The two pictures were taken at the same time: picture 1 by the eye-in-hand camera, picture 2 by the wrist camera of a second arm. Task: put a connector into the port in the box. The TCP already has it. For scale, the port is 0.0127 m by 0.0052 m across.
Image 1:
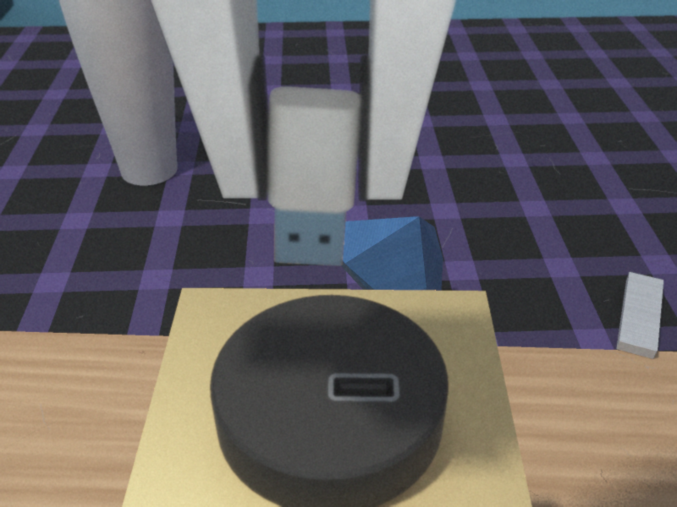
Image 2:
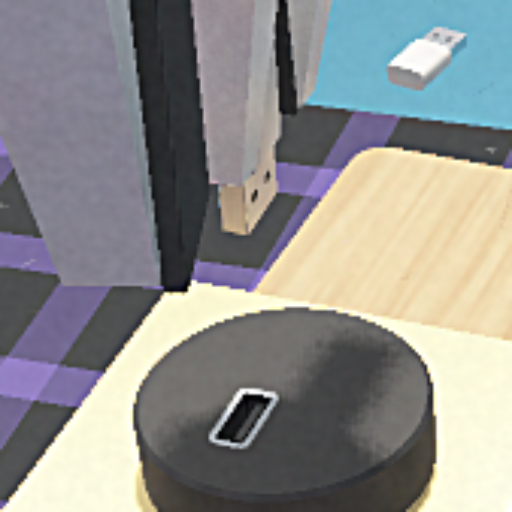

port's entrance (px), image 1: (363, 387)
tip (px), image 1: (308, 257)
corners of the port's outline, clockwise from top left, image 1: (333, 377), (393, 378), (394, 397), (333, 396)
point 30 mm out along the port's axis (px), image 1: (367, 280)
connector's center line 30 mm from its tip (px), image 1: (315, 100)
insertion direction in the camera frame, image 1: [0.00, 0.77, 0.64]
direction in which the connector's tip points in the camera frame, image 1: [-0.06, 0.81, 0.58]
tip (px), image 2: (250, 211)
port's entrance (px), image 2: (243, 417)
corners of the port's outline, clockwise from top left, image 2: (245, 391), (273, 397), (242, 444), (213, 438)
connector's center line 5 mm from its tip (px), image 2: (248, 186)
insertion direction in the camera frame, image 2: [0.03, 0.75, 0.66]
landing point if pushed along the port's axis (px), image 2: (271, 379)
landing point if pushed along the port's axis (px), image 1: (313, 385)
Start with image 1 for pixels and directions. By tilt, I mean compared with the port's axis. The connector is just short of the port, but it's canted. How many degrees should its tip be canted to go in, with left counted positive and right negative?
-3°
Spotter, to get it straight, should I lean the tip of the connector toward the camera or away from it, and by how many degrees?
Away from the camera, 4°
